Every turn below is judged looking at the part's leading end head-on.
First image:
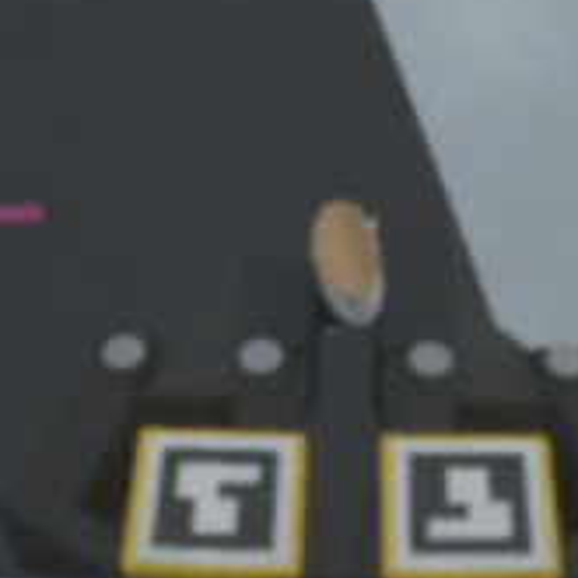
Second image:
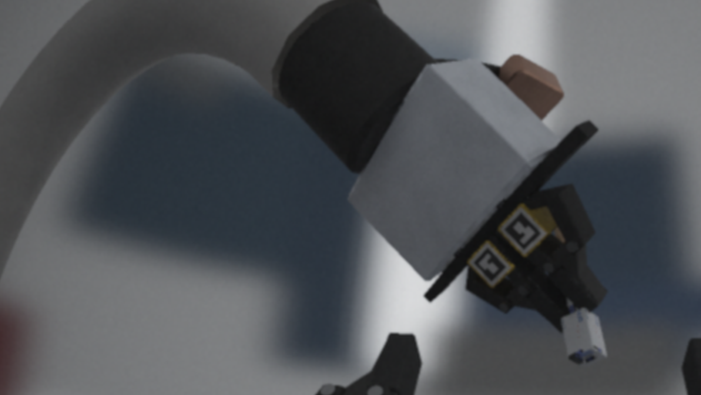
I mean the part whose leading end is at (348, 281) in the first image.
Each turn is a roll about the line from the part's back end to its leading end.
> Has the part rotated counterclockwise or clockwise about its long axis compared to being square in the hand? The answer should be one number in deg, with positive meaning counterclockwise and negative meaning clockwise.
-17
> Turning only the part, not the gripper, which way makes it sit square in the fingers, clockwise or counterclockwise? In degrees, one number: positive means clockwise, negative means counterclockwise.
-17
